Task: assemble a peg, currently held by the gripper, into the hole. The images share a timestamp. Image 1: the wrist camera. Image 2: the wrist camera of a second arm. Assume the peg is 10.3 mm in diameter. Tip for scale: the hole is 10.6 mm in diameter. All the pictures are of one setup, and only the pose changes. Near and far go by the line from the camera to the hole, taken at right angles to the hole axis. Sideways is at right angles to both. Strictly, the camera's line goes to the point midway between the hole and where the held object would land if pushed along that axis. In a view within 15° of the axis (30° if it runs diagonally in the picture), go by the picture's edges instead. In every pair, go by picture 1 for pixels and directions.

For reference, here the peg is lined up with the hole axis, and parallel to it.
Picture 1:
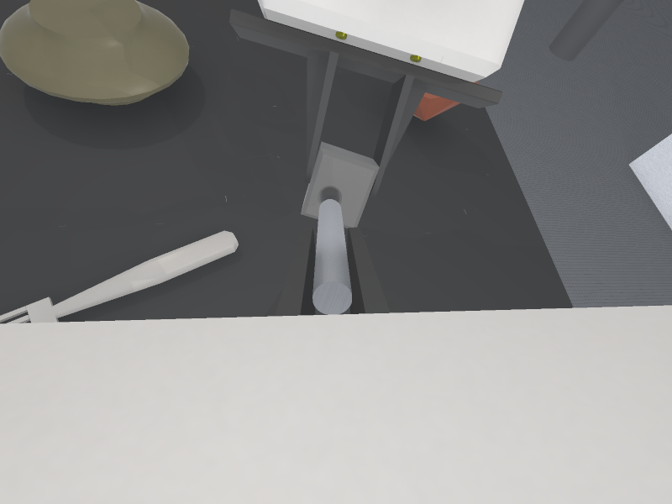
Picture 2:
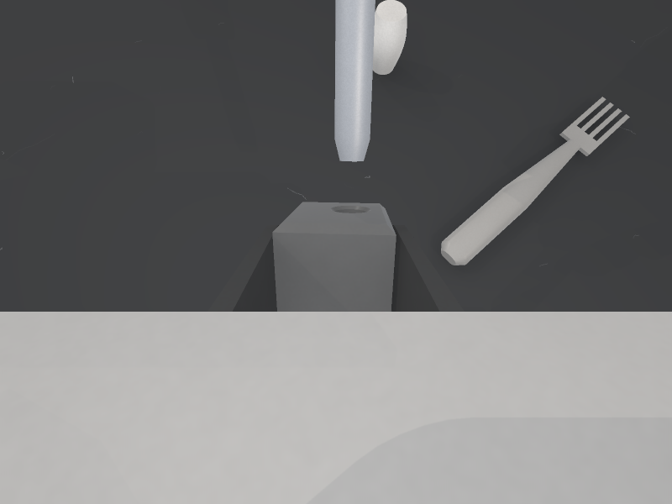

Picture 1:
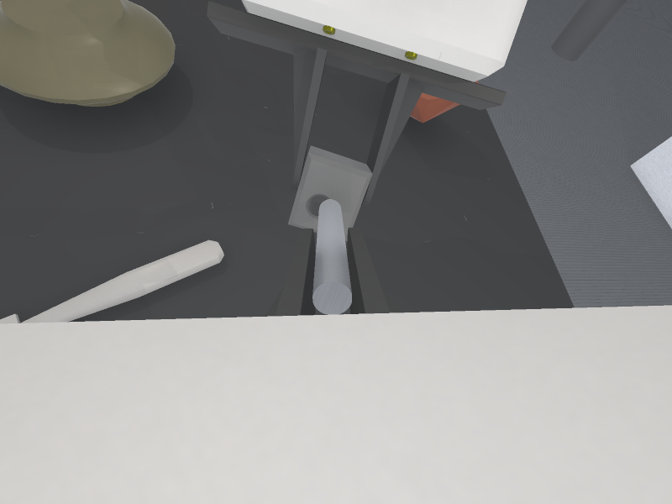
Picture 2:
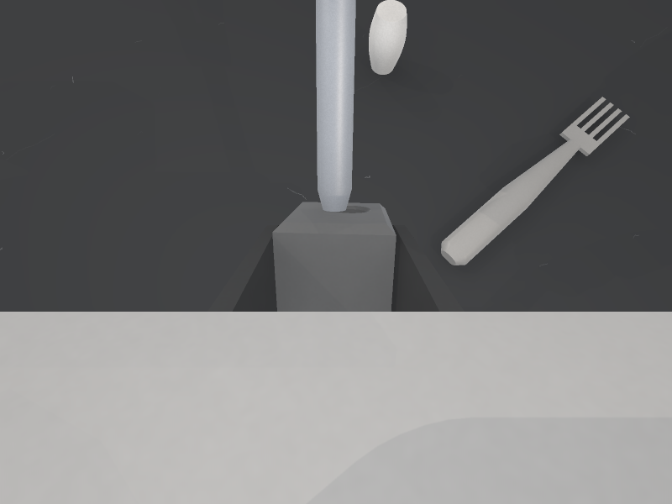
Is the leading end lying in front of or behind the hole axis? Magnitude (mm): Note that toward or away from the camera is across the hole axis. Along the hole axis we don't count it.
in front, 0.5 mm
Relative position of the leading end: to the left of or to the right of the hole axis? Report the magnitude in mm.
right, 5.3 mm
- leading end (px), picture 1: (330, 206)

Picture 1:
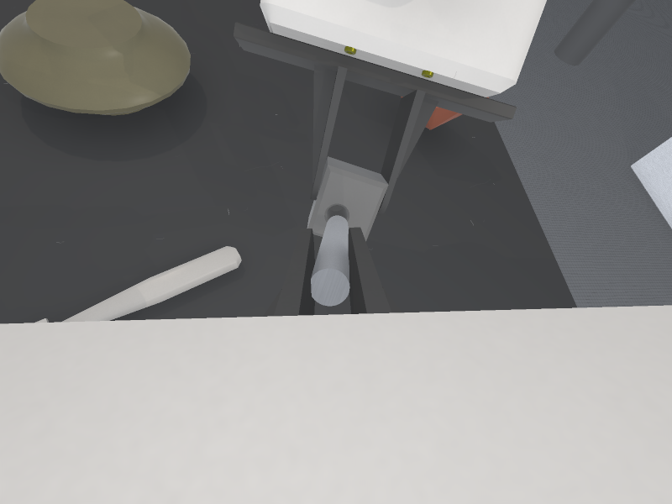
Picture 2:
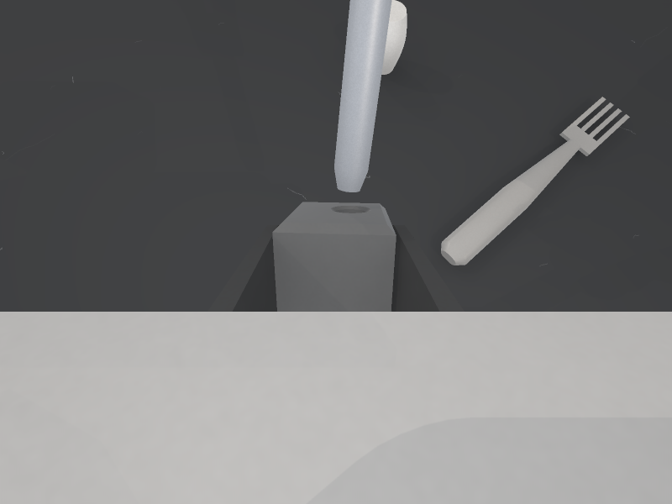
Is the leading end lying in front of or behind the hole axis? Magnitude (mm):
behind, 2.0 mm
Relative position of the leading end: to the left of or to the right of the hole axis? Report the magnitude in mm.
0.0 mm
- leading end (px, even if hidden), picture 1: (337, 223)

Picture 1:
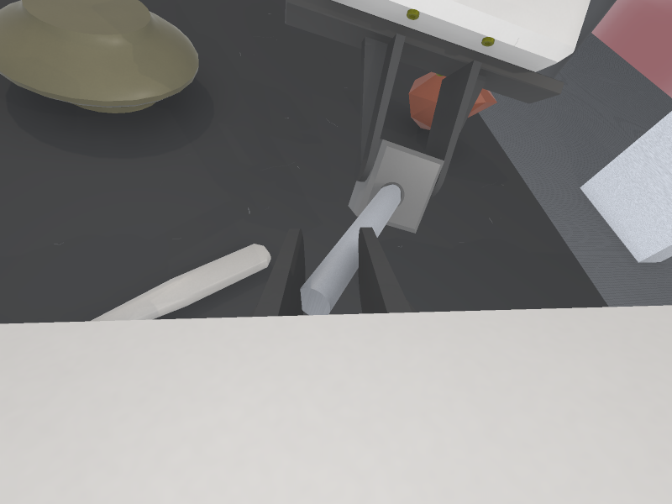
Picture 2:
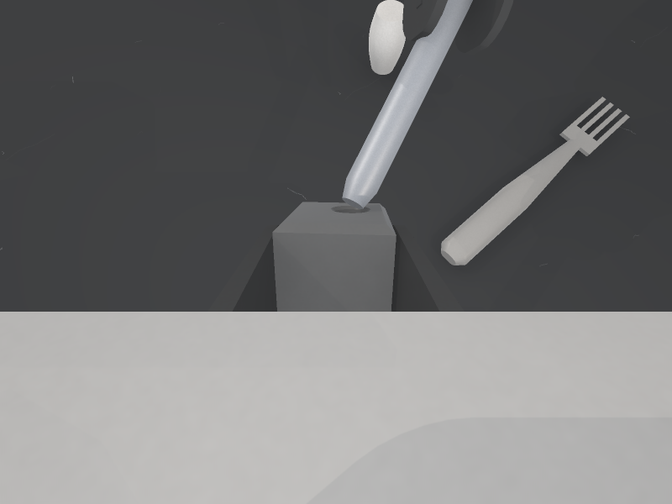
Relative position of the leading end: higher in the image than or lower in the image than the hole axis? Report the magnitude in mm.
higher, 1.9 mm
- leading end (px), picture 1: (393, 191)
